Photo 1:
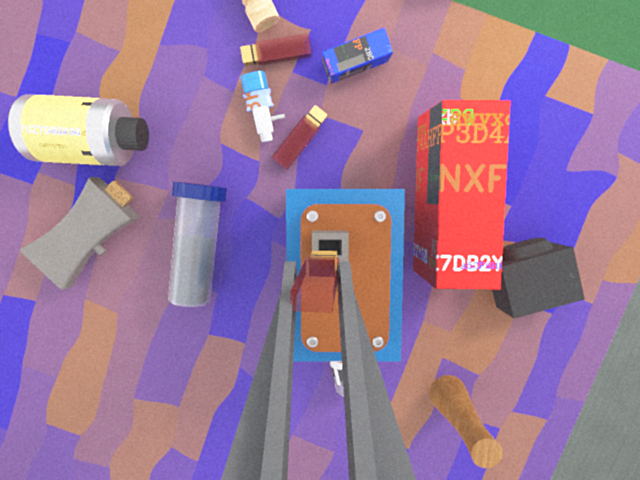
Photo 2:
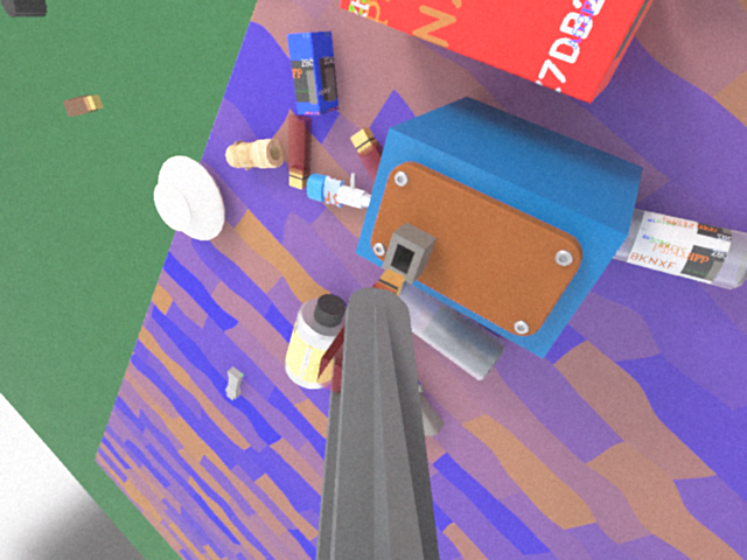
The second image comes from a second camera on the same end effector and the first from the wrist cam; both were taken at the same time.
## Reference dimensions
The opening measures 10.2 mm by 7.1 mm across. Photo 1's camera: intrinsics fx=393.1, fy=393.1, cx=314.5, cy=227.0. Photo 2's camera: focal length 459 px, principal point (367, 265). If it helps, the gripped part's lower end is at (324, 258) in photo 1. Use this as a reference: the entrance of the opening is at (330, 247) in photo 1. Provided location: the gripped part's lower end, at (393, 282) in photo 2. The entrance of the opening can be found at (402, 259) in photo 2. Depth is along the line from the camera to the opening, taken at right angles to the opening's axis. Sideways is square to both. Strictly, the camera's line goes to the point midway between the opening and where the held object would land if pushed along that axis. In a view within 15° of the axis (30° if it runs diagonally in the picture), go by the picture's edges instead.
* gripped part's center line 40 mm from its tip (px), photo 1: (313, 295)
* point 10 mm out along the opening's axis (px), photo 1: (331, 251)
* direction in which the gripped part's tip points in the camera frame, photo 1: [0.12, -0.21, 0.97]
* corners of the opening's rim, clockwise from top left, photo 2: (397, 243), (415, 252), (406, 274), (390, 265)
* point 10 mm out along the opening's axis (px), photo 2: (389, 271)
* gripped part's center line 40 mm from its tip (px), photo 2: (336, 366)
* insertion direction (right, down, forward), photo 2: [0.51, -0.42, 0.75]
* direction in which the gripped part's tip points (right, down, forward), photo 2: [0.43, -0.56, 0.71]
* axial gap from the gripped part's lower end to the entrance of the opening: 10.9 mm
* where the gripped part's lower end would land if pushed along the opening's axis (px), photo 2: (407, 268)
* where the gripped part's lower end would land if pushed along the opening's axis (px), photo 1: (324, 254)

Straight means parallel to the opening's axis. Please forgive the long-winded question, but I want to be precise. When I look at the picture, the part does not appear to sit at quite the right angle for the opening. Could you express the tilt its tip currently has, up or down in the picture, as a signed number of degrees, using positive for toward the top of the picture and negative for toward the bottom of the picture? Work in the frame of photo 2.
+9°

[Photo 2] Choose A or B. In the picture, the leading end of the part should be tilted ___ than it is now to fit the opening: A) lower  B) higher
A

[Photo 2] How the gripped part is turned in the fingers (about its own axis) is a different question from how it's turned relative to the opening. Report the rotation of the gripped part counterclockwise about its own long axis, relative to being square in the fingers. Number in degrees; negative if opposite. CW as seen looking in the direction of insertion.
0

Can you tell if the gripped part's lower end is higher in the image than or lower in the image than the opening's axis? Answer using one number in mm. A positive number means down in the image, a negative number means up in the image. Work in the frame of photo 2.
3.8

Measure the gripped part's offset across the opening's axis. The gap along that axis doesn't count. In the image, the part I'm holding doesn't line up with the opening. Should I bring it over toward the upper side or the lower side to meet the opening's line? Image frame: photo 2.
upper

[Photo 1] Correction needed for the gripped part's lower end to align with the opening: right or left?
right

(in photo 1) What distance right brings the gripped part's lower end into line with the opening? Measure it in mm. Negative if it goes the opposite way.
2.7

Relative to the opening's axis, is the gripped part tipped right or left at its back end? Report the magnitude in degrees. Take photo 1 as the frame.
left, 7 degrees

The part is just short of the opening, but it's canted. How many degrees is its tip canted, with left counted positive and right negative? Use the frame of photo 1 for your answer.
-7°
